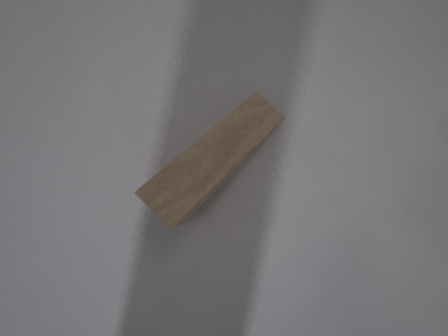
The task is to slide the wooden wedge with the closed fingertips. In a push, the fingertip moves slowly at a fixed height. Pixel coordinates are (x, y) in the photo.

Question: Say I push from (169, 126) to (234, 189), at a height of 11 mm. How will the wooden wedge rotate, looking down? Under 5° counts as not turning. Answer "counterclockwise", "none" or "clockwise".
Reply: clockwise
